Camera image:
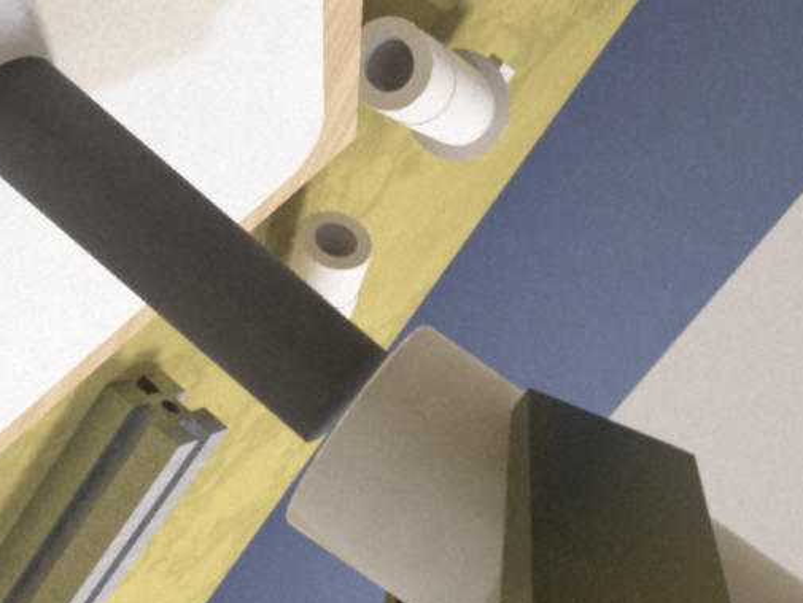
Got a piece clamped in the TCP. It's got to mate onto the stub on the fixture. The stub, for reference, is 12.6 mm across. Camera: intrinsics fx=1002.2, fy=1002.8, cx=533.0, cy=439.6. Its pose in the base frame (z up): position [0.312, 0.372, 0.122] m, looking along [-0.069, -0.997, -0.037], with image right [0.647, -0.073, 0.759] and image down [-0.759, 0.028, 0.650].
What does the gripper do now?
Swing the piece's tail end 6° toward the bottom of the picture and 4° to the near side, pivoting on its leading end. Shift the piece 1 mm toward the top of the picture and 6 mm to the far side. Then guide it straight on.
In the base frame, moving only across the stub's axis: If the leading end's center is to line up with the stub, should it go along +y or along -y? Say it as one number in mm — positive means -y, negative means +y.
6
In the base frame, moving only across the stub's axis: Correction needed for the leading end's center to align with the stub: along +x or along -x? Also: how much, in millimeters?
0 mm
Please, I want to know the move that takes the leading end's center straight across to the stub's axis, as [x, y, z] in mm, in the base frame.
[0.2, -5.9, 0.0]
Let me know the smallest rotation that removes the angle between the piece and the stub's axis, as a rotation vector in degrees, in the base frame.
[-4, -5, 0]
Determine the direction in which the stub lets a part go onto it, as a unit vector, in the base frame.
[0.00, 0.00, -1.00]
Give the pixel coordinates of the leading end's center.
(357, 422)
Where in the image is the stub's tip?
(346, 397)
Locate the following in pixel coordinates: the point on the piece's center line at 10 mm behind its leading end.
(441, 480)
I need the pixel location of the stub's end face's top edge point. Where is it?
(386, 351)
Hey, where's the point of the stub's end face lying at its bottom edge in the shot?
(306, 442)
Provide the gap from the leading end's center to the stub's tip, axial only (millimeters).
4
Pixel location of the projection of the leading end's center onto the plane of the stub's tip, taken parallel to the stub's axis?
(329, 397)
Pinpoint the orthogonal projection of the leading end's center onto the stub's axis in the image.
(373, 419)
